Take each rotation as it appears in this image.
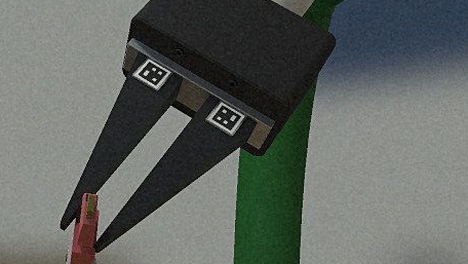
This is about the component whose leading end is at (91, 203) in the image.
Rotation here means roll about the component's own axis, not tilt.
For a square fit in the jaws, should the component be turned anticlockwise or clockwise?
Clockwise

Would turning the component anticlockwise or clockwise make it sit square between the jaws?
Clockwise
